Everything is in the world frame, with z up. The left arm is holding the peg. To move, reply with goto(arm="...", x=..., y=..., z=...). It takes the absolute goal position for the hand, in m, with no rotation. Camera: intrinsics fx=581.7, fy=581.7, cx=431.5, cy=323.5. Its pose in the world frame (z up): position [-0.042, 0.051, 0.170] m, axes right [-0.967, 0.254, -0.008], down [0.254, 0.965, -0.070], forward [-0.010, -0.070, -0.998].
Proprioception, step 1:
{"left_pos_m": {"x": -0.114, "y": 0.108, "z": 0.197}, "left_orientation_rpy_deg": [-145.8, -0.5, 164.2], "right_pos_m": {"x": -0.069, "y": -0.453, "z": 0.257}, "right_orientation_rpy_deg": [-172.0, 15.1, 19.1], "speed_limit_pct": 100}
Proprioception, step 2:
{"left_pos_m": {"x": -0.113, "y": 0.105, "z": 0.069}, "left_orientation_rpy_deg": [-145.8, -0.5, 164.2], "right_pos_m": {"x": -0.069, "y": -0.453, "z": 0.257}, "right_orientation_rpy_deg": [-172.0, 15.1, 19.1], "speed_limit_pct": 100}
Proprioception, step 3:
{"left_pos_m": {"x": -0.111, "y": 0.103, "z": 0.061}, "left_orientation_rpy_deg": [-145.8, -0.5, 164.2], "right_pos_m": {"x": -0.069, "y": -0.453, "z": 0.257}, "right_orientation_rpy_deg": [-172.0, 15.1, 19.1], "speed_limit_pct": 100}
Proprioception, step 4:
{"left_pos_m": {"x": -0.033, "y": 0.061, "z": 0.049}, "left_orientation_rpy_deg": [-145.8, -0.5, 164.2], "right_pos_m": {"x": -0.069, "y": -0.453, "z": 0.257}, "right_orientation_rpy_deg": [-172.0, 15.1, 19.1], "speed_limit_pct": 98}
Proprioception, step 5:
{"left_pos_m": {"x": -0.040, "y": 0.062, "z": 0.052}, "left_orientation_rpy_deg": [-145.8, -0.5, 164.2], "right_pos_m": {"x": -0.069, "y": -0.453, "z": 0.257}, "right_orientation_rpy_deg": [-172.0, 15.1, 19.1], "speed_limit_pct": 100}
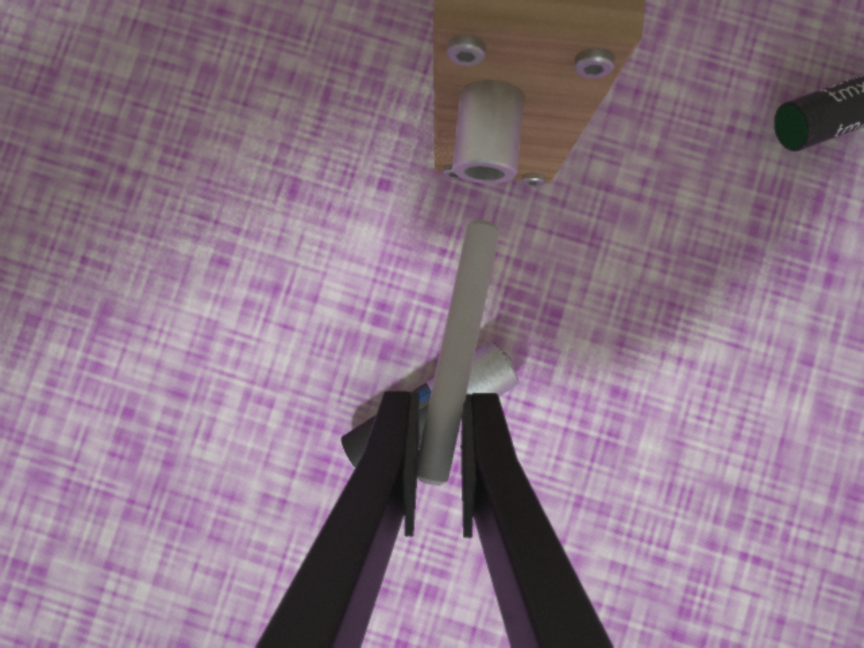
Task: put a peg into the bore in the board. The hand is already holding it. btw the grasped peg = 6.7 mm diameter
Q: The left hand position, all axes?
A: {"x": -0.040, "y": 0.062, "z": 0.052}

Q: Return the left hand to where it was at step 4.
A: goto(arm="left", x=-0.033, y=0.061, z=0.049)
